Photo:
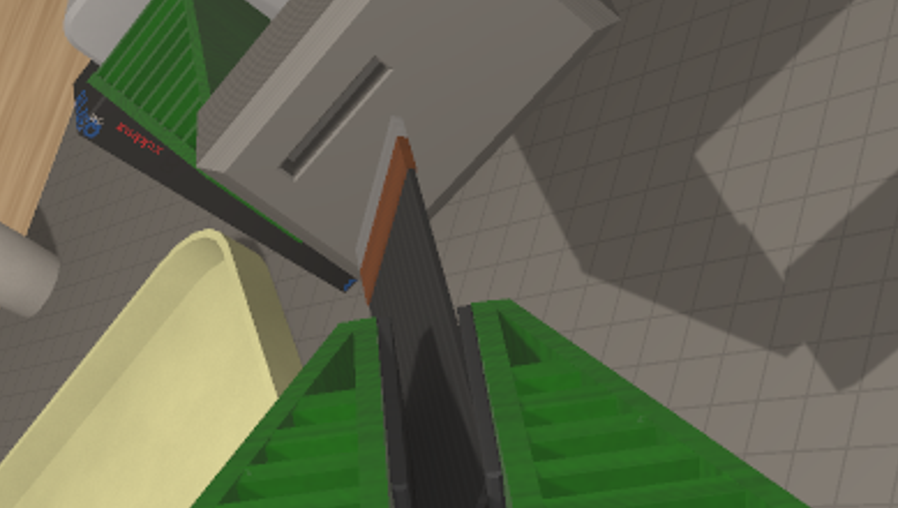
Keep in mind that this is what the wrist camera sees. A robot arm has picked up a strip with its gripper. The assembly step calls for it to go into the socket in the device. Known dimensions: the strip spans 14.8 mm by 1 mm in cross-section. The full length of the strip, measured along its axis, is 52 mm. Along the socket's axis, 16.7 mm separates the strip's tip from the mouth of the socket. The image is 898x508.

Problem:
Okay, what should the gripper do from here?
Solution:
Tilt the strip's rear end 2.2° left and 2.5° toward the camera, pivoting on its tip. Twist it 27.1° clockwise, as seen from its rear end. Shift the strip 3.5 mm left. Then slide it straight in.

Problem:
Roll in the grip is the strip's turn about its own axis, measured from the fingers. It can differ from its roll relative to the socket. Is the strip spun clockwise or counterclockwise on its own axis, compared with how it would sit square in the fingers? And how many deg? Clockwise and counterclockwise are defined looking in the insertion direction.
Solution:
21.4° clockwise

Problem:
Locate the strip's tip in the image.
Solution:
[378, 185]

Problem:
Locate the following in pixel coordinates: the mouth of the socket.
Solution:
[333, 120]

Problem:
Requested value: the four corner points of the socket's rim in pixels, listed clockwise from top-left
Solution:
[375, 58], [389, 70], [294, 178], [280, 168]

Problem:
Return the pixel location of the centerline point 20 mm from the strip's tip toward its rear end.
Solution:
[405, 300]

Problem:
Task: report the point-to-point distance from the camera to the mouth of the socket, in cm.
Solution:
16.8 cm

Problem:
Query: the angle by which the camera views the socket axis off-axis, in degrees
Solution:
25.3

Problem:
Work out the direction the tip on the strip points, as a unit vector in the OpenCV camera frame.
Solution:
[-0.08, -0.65, 0.76]

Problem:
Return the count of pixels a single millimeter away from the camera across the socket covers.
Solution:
8.8

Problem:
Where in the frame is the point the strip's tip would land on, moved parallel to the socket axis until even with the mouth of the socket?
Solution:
[365, 111]
